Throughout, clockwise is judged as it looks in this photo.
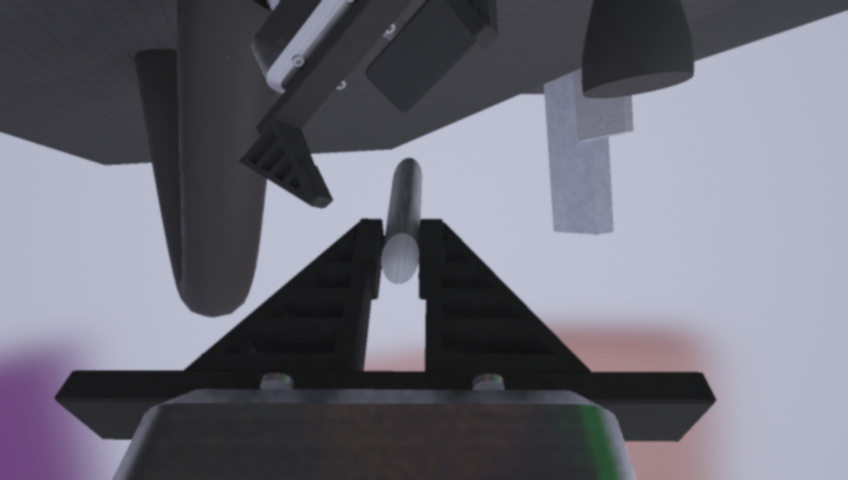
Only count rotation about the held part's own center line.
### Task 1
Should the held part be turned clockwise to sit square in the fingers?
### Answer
No
